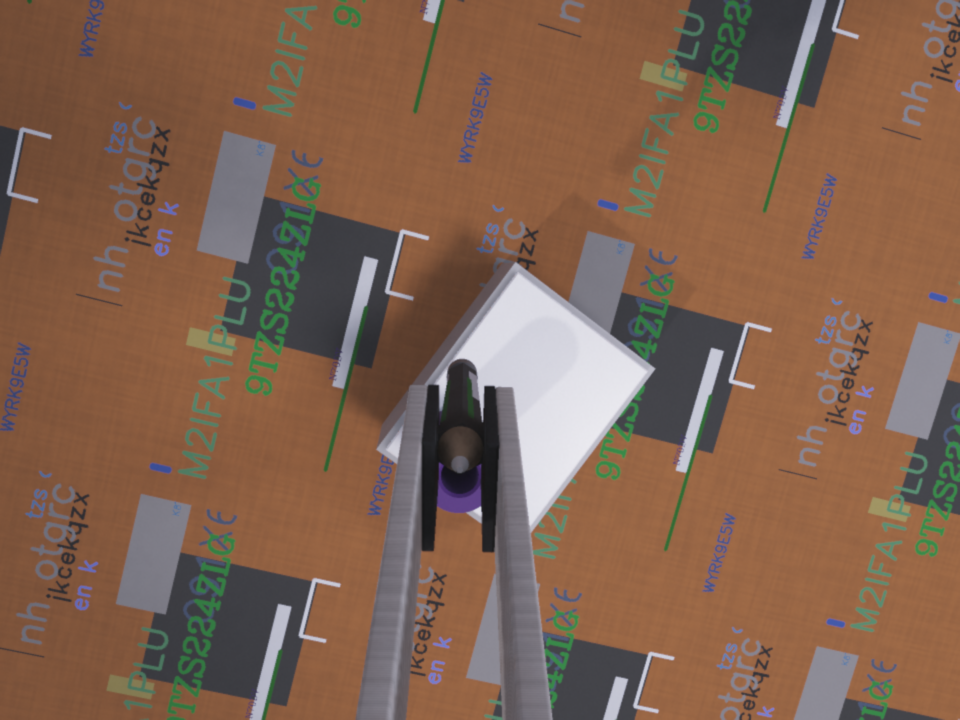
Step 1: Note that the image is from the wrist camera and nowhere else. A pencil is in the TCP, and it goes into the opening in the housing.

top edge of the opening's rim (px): (459, 457)
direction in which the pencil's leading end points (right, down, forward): [-0.02, -0.11, 0.99]
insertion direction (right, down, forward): [-0.08, -0.11, 0.99]

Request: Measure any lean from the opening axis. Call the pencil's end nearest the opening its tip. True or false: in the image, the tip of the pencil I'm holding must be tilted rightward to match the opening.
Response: False

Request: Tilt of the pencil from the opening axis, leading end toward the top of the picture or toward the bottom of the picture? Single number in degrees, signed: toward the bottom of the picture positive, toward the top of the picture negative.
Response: 0
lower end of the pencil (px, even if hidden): (462, 373)
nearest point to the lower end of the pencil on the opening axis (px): (461, 484)
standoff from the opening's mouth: 10 mm

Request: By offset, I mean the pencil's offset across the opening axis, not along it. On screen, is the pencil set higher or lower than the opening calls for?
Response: higher

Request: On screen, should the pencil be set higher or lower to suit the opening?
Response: lower
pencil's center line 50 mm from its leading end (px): (461, 398)
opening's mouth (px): (459, 476)
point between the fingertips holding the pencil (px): (460, 434)
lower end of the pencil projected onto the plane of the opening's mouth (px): (460, 369)
